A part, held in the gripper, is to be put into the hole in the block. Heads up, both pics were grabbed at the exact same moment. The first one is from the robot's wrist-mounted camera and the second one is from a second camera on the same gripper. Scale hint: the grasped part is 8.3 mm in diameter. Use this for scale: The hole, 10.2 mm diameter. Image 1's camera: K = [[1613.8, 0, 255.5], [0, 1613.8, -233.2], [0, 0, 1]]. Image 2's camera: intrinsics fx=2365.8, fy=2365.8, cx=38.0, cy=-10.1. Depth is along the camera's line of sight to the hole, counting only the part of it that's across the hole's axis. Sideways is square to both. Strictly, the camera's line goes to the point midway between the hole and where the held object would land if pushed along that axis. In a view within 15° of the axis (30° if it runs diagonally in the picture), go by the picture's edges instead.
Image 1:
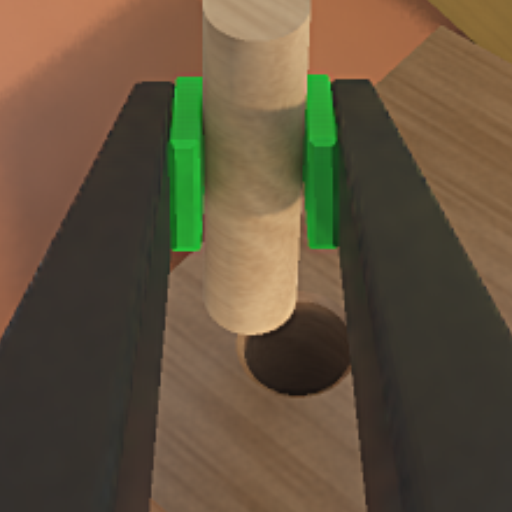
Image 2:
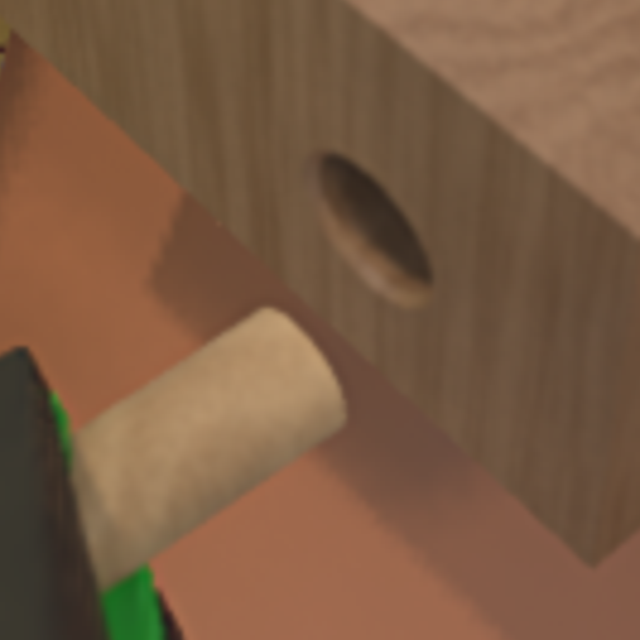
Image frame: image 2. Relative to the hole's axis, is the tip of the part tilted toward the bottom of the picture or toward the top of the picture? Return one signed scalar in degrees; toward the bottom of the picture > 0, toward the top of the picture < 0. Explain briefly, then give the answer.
Tip at [299, 369]
10 mm back along its center line: [164, 460]
If it were straight, that would be at [168, 468]
The difference has a component of 8.7 px toward the top of the picture
At about 17.72 px/mm, that's 8.7 / 17.72 = 0.5 mm
Its tail end leans asin(0.5 / 10) = 3° that way, so its tip points toward the bottom of the picture
Answer: 3
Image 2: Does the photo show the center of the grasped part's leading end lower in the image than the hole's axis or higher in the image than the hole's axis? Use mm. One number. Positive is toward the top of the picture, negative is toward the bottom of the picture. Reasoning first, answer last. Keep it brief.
Tip at [299, 369], hole at [367, 229]
Gap along the axis ≈ 8.7 mm
Pushed straight in, it lands at [407, 287]
Its miss has a component of 70.7 px toward the bottom of the picture
Scale that way ≈ 16.85 px/mm
Offset = 70.7 / 16.85 = 4.2 mm
Answer: -4.2
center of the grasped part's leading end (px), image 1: [250, 294]
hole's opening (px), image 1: [297, 342]
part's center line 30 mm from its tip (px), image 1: [255, 53]
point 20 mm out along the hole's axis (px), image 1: [292, 199]
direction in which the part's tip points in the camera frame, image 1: [-0.02, 0.82, 0.58]
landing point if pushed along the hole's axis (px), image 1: [253, 354]
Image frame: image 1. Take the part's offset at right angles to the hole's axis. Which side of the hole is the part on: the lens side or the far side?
the lens side
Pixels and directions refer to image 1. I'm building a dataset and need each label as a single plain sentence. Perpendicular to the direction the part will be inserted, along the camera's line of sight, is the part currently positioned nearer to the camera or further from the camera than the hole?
It is positioned nearer to the camera.
